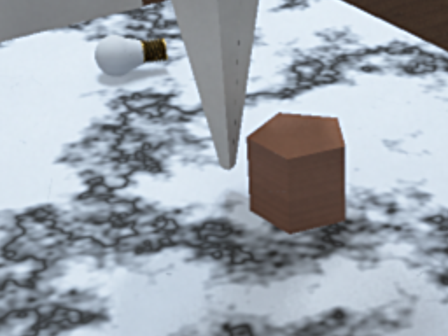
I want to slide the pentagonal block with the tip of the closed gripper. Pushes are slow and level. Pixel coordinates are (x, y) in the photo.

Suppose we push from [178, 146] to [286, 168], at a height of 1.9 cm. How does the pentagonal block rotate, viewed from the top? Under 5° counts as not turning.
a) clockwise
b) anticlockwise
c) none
c
